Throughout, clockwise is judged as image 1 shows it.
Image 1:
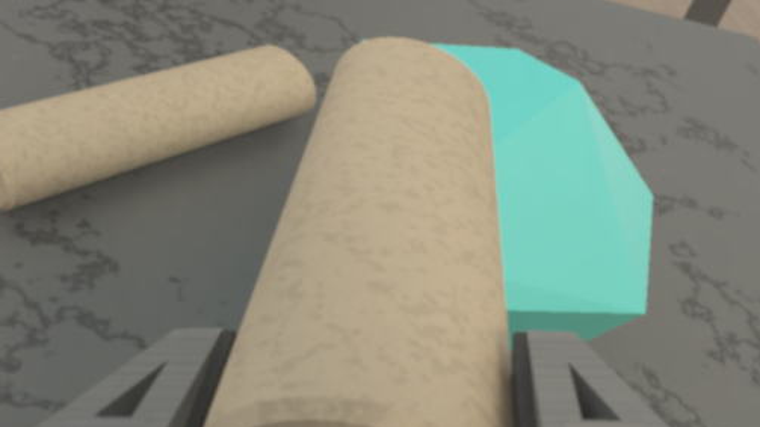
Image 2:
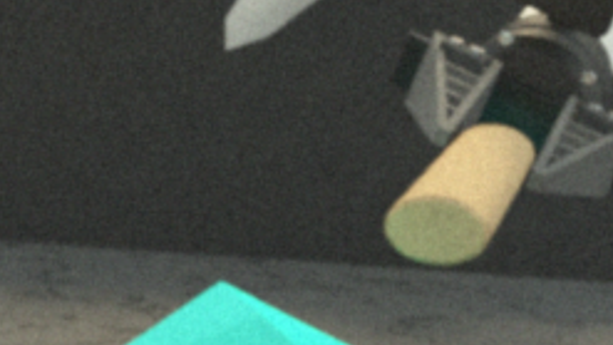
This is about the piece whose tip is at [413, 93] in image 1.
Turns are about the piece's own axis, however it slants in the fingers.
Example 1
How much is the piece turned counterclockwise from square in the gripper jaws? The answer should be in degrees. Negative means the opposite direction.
-20
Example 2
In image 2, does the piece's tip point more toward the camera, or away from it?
toward
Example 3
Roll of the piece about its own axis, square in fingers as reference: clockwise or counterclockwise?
clockwise
